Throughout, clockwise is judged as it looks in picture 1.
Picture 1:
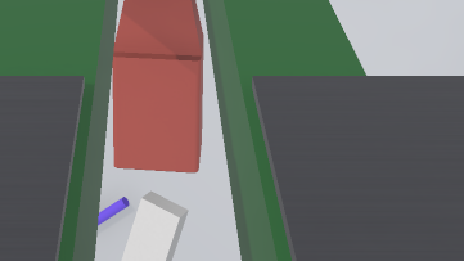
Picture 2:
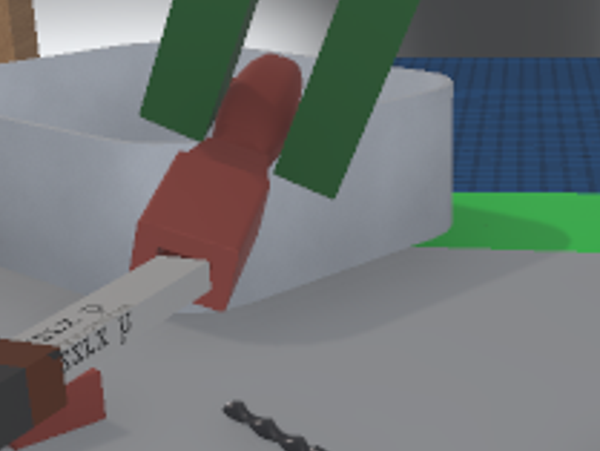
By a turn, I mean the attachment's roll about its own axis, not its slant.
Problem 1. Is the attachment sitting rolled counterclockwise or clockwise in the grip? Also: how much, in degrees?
clockwise, 6°
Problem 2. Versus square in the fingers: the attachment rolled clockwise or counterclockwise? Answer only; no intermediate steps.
clockwise
